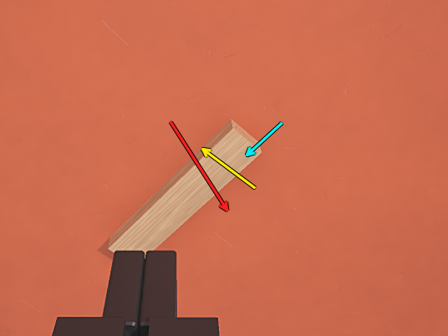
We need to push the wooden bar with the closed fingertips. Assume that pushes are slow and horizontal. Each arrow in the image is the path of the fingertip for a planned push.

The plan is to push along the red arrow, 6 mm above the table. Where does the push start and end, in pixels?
From (171, 122) to (226, 209)

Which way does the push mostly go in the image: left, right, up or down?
down

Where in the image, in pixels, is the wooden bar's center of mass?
(180, 197)

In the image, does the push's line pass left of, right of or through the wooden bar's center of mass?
Right of it

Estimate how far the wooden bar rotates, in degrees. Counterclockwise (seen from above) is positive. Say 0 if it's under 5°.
-49
